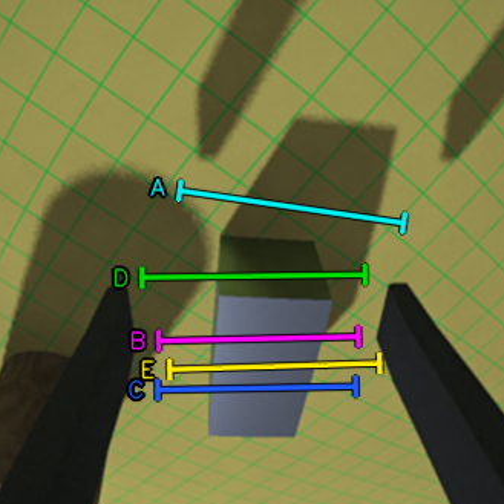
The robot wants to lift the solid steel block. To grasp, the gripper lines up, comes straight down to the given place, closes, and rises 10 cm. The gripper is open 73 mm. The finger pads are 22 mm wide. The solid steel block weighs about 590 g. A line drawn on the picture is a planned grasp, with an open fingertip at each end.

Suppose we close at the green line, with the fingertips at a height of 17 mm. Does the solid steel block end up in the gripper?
Yes
